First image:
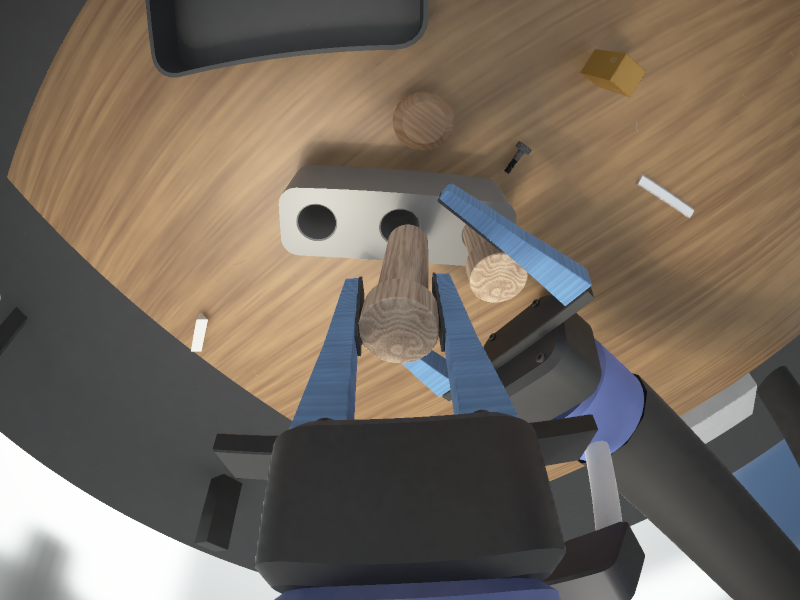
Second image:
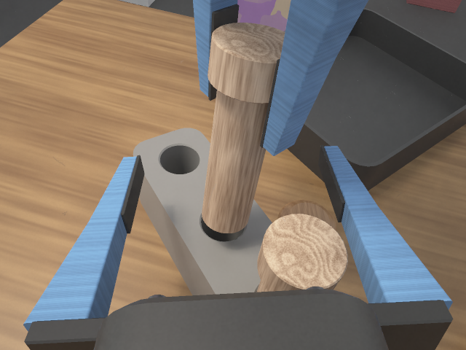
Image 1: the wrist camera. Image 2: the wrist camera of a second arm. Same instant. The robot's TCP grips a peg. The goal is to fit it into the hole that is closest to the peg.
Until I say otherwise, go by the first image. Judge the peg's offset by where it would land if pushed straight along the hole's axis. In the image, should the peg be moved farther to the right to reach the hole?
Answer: No
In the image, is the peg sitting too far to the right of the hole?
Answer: Yes
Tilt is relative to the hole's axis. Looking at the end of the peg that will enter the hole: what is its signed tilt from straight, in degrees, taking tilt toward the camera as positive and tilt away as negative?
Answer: -7°
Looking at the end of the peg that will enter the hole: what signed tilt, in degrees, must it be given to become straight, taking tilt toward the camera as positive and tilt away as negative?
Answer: 7°
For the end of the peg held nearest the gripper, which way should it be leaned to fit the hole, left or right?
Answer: right
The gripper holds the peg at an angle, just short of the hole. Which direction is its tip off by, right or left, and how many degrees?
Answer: Right, 4 degrees
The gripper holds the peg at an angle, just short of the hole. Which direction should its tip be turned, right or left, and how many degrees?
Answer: Left, 4 degrees
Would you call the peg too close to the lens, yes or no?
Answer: No
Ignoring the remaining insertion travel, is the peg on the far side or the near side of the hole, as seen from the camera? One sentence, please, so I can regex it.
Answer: It is on the far side.
